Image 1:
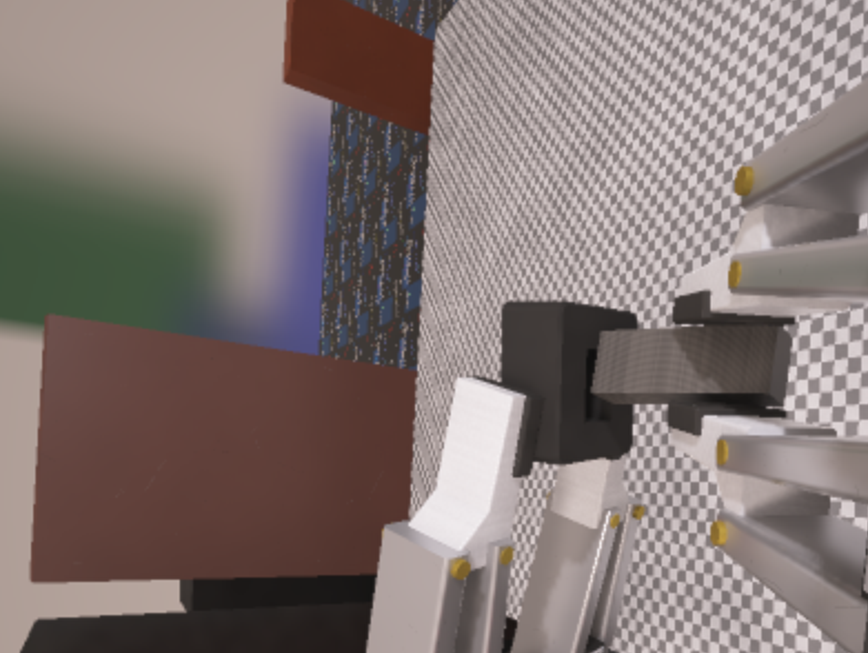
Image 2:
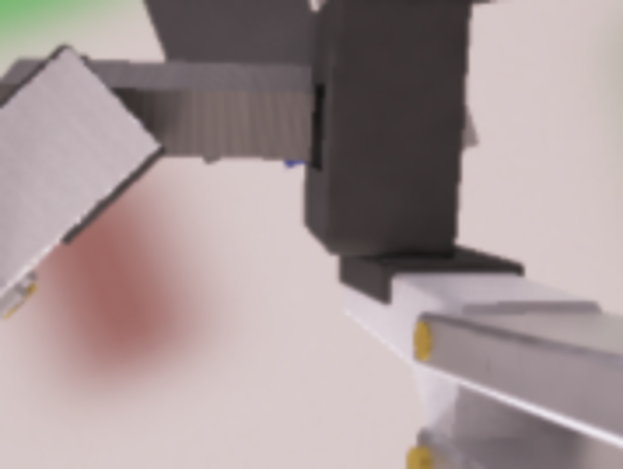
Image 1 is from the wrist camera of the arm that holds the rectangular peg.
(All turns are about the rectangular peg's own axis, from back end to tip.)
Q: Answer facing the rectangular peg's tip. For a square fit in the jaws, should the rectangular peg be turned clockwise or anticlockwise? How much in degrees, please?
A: Clockwise, 17°
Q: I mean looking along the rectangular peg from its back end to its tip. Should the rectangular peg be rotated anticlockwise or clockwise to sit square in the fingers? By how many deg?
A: Anticlockwise, 17°
